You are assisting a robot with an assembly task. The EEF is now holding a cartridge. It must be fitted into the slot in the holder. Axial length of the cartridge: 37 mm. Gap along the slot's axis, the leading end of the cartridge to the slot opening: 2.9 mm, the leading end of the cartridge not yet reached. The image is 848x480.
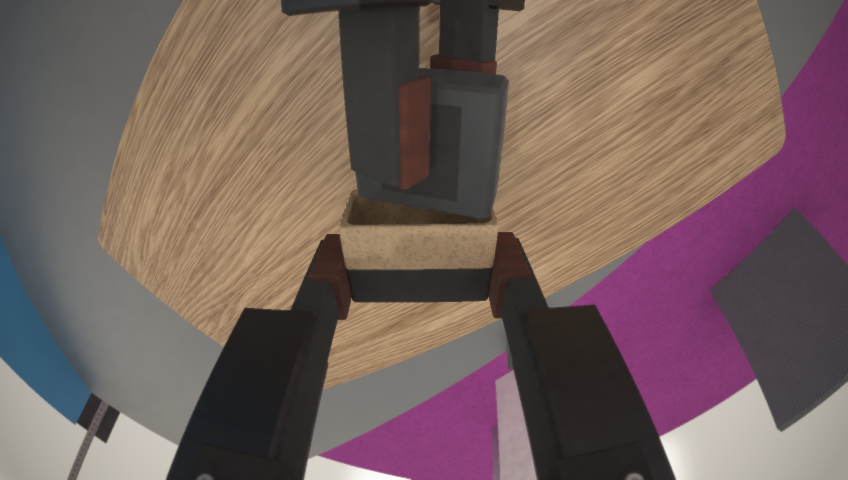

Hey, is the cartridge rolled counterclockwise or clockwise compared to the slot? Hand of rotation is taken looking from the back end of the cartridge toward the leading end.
Clockwise
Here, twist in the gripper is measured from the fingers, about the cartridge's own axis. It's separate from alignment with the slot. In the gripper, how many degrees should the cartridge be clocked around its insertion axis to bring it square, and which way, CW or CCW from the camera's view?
18° CW
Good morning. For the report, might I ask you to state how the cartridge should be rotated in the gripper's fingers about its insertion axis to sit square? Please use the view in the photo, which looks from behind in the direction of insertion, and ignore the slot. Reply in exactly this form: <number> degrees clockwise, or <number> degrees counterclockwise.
18 degrees clockwise
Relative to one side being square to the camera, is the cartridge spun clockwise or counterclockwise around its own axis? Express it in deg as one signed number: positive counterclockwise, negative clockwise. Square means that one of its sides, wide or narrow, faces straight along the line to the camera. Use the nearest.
-17
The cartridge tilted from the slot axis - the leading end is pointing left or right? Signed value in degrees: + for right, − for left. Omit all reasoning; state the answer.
0
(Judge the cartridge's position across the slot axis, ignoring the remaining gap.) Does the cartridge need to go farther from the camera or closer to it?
Closer to the camera, by 2 mm.
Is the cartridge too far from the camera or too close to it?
Too far from the camera, by 2 mm.
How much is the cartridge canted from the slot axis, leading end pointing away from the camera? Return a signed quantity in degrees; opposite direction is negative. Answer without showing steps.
5
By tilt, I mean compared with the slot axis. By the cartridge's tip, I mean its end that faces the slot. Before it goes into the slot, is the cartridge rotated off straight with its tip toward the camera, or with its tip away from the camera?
It's rotated with its tip away from the camera.
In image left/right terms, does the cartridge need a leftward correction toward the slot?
Yes
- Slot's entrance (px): (418, 205)
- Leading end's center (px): (428, 193)
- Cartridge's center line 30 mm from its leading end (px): (428, 98)
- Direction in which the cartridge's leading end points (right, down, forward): [0.01, 0.77, 0.63]
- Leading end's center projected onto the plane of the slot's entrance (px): (428, 202)
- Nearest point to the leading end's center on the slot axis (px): (418, 196)
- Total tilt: 5°
